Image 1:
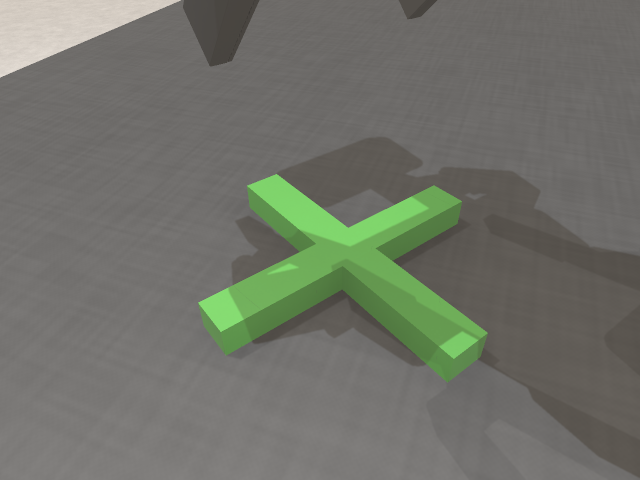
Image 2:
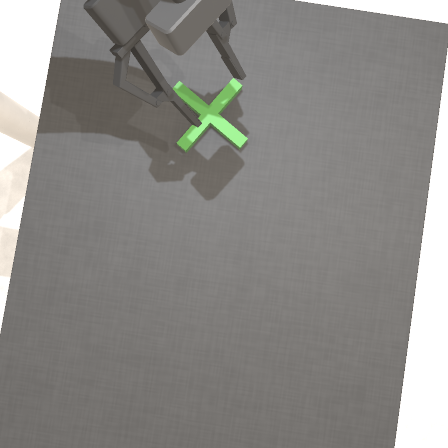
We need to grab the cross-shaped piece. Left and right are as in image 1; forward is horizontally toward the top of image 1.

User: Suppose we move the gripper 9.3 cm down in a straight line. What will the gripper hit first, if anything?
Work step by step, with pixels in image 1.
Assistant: Path of the gripper's tip: (315, 12) to (320, 253)
Height above the table: 8.8 cm to -0.5 cm
After 7.3 cm, a finger hits the cross-shaped piece at (404, 200).
Answer: The cross-shaped piece
